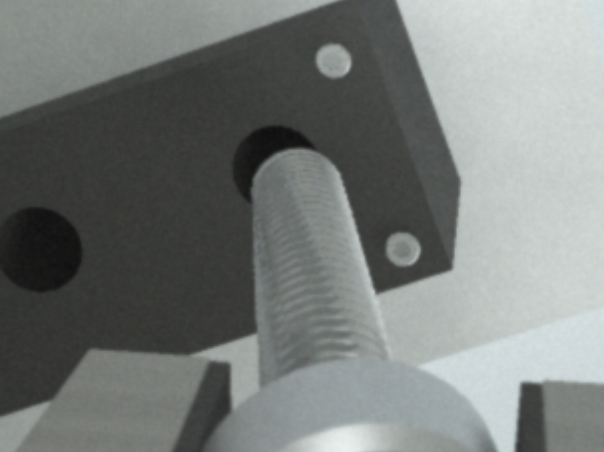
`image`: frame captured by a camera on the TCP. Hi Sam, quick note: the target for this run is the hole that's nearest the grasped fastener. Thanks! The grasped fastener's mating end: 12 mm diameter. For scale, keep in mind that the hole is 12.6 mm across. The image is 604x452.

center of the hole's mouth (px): (276, 169)
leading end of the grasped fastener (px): (297, 189)
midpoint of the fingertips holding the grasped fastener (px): (373, 437)
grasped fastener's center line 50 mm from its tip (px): (330, 399)
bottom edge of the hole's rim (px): (278, 213)
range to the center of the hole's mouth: 14.7 cm
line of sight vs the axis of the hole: 19°
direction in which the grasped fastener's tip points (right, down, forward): [-0.21, -0.21, 0.95]
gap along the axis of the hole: 8 mm
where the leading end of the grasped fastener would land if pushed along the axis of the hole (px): (308, 172)
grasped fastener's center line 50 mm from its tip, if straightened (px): (186, 358)

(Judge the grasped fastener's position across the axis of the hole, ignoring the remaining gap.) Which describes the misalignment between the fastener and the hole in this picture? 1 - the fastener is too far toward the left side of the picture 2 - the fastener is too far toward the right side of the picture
2

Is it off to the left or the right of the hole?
right

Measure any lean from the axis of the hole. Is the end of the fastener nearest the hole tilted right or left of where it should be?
left

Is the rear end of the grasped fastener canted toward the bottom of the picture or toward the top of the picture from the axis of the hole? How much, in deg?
down, 5°

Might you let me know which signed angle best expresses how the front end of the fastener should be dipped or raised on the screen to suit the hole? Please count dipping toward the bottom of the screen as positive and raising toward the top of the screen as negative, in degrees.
+5°

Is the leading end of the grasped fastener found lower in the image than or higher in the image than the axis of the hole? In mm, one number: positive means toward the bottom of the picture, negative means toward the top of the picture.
0
